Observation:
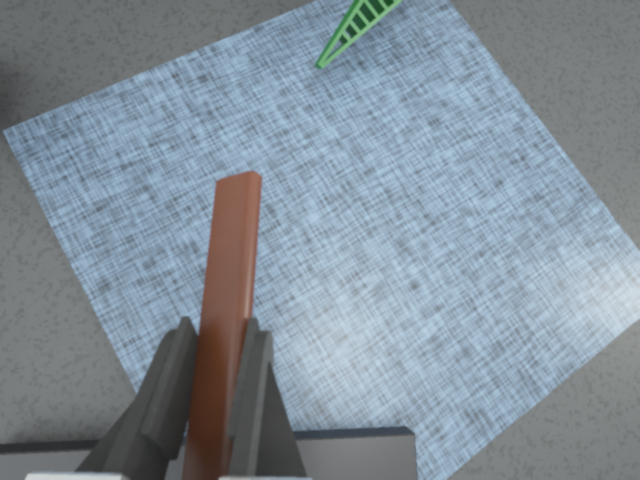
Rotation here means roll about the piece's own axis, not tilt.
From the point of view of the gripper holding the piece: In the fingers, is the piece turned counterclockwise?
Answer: yes
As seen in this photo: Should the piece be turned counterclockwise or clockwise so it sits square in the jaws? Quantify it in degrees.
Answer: 28° clockwise
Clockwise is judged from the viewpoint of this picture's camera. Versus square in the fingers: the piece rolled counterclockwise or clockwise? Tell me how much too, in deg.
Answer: 28° counterclockwise
